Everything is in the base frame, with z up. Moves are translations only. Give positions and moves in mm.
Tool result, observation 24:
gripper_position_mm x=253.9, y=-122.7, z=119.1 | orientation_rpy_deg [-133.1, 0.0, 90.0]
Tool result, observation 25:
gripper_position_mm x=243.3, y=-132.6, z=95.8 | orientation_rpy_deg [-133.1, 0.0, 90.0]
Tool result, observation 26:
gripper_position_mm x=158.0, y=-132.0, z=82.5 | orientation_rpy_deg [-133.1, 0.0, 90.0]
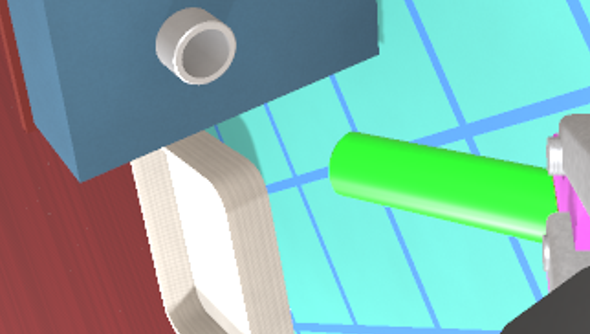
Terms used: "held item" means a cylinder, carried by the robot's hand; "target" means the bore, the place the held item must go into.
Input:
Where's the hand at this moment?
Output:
x=158.0, y=-132.0, z=82.5

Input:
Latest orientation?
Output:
[-133.1, 0.0, 90.0]

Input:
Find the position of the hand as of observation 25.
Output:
x=243.3, y=-132.6, z=95.8
